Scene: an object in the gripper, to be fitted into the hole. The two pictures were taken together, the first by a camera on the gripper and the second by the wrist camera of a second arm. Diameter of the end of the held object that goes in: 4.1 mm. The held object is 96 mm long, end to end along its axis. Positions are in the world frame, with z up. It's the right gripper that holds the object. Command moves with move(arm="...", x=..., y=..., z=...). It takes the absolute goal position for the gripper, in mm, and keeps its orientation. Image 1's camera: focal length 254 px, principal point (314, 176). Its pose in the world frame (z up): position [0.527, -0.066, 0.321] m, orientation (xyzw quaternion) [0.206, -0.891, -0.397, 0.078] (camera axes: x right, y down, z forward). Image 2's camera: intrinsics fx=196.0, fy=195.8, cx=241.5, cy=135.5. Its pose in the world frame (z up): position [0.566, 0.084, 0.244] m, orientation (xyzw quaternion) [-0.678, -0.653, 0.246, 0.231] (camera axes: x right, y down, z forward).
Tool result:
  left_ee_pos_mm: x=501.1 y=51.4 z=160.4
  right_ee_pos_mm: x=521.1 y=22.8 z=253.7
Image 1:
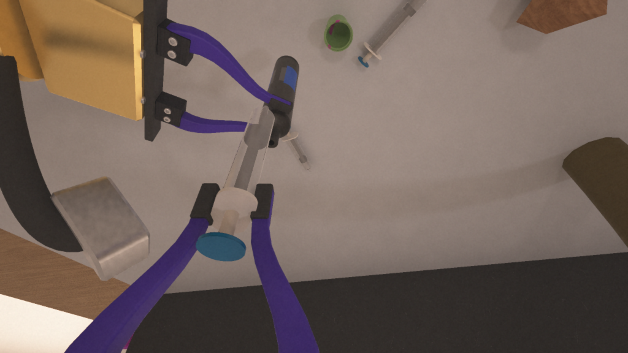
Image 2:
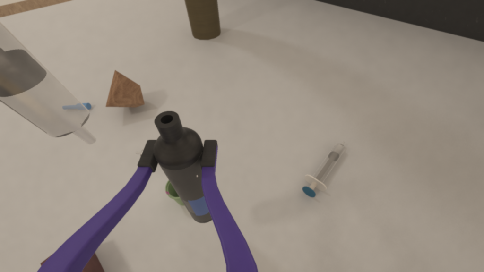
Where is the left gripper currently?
x=501.1 y=51.4 z=160.4
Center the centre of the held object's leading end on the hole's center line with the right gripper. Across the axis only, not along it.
move(arm="right", x=509.8, y=48.7, z=252.9)
